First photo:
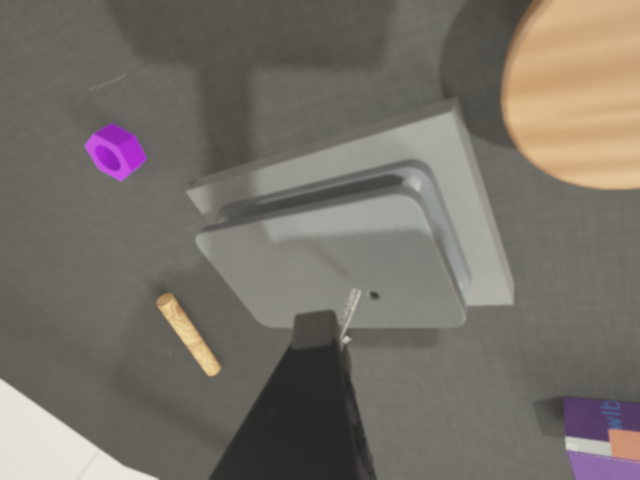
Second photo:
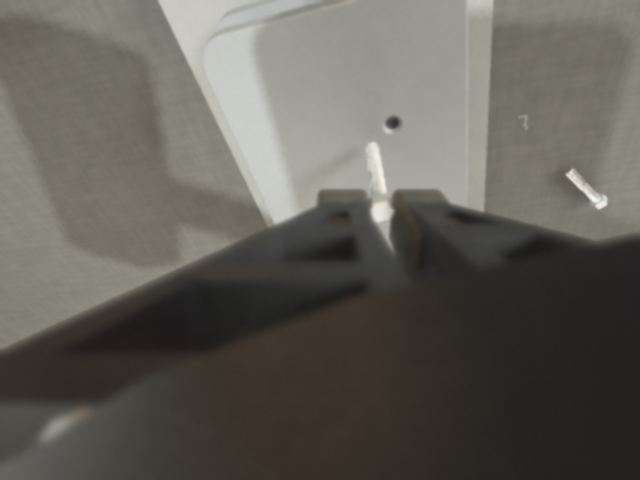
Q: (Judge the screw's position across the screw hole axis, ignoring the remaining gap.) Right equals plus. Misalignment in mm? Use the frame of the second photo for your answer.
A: -5 mm
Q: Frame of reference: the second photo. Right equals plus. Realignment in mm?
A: 5 mm
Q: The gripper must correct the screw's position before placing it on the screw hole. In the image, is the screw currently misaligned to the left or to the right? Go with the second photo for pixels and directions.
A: To the left
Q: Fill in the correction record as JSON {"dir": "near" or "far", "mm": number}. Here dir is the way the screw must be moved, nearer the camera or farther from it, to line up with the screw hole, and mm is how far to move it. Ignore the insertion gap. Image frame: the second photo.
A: {"dir": "near", "mm": 3}
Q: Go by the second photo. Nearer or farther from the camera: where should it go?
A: nearer
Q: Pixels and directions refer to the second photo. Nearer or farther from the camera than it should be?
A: farther
